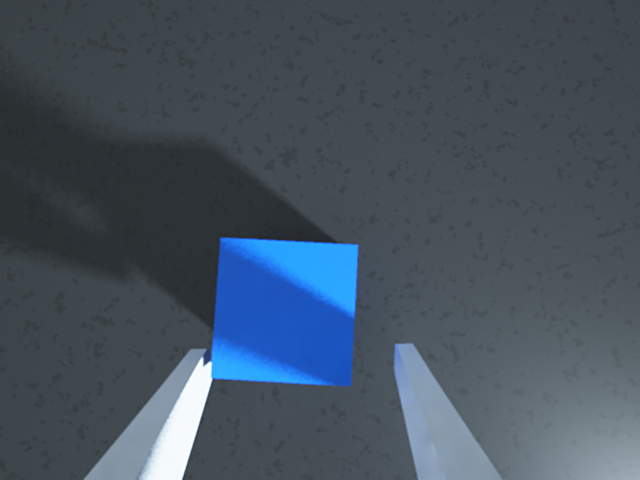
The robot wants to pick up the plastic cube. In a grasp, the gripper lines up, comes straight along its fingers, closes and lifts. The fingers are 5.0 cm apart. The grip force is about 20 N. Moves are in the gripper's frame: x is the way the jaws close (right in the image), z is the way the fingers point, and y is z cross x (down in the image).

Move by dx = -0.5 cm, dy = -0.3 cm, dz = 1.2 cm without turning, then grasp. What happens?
It's held firmly, and lifts cleanly.

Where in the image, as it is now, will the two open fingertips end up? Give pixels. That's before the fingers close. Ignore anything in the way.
(204, 327) and (372, 323)

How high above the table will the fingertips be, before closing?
1.6 cm
